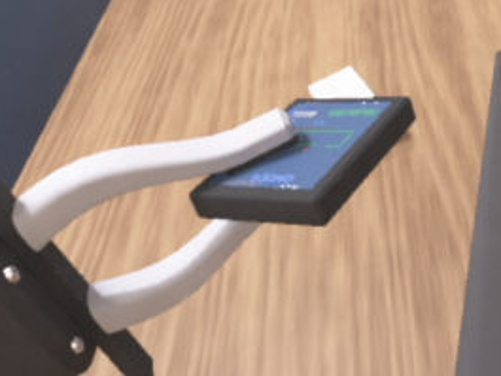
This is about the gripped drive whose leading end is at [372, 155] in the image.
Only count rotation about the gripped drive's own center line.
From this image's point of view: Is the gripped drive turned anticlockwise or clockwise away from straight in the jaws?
clockwise

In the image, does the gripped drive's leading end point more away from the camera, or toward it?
toward
